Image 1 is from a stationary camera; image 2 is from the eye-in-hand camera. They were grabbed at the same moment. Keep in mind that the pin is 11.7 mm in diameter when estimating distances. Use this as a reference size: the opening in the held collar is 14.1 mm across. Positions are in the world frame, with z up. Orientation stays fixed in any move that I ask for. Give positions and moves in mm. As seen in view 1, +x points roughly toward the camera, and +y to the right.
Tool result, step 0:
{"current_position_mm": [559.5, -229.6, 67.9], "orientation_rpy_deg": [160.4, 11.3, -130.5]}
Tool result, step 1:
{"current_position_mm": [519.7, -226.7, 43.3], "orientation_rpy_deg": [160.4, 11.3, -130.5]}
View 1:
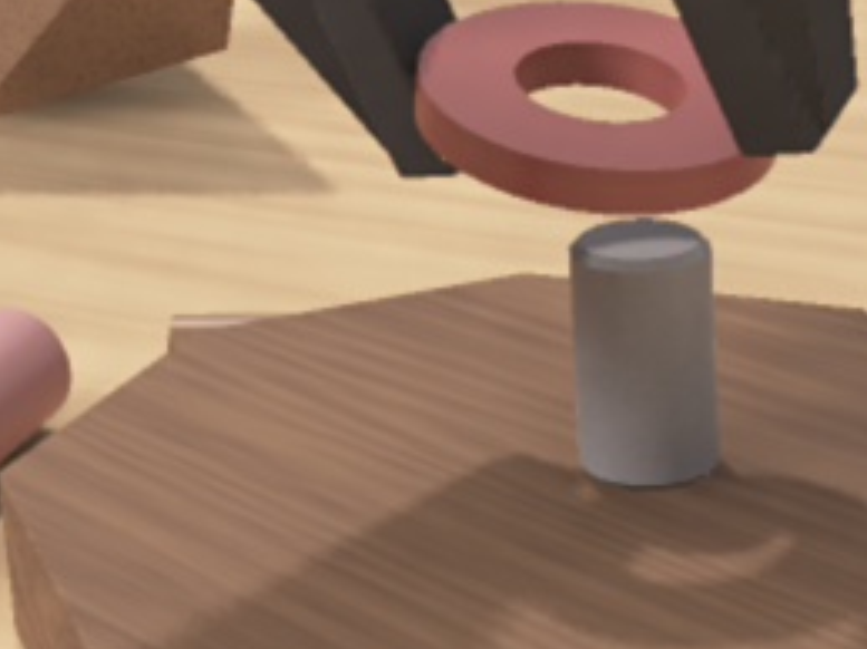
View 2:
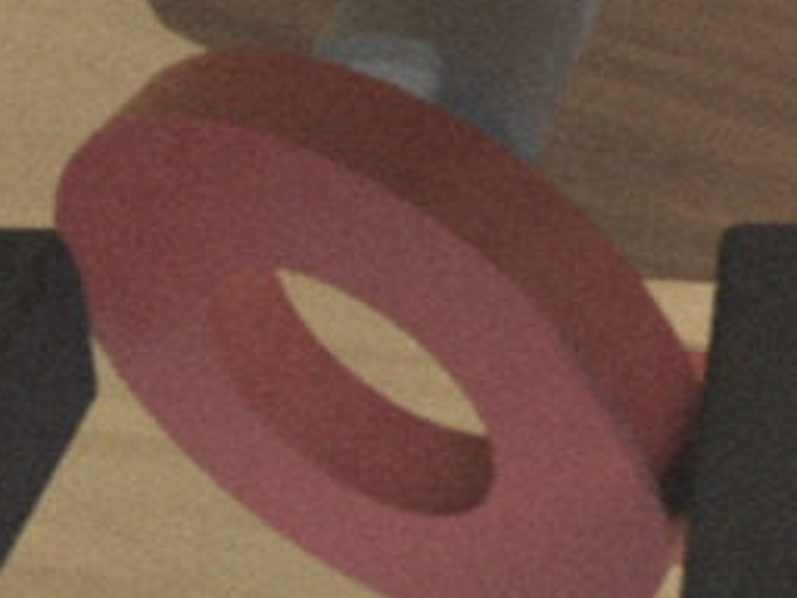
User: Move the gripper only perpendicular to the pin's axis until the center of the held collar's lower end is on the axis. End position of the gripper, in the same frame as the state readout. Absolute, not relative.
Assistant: [521.9, -223.8, 43.3]
